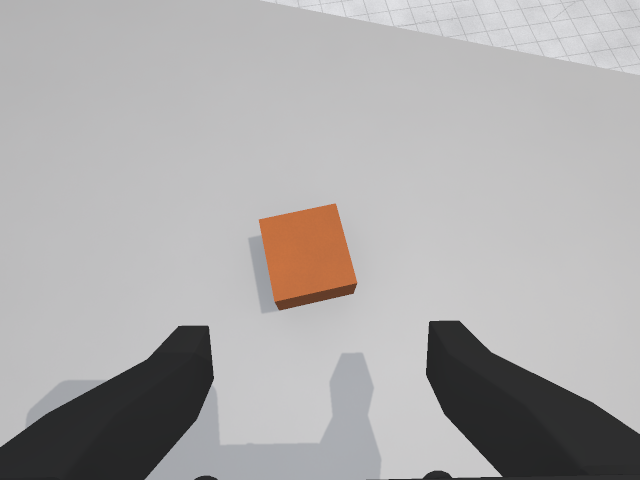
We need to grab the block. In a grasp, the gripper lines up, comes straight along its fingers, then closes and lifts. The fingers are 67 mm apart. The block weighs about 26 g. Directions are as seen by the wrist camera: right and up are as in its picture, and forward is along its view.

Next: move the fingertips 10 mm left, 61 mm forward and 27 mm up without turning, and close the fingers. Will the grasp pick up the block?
Yes.

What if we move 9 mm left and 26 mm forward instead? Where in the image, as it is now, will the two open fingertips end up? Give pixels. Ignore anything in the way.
(206, 333) and (384, 329)

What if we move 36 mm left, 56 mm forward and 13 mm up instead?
(164, 289) and (313, 286)

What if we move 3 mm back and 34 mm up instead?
(209, 243) and (429, 239)

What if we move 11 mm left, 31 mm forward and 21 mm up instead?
(204, 277) and (376, 274)
